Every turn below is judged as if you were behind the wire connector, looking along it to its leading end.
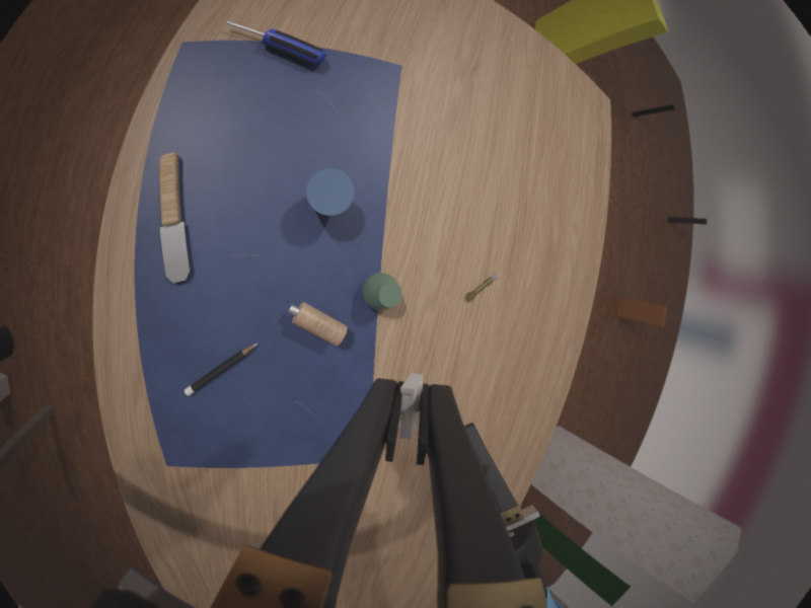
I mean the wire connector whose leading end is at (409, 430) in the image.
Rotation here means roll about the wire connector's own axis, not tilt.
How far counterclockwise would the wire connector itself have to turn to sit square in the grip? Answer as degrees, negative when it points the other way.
10
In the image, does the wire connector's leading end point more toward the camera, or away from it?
away
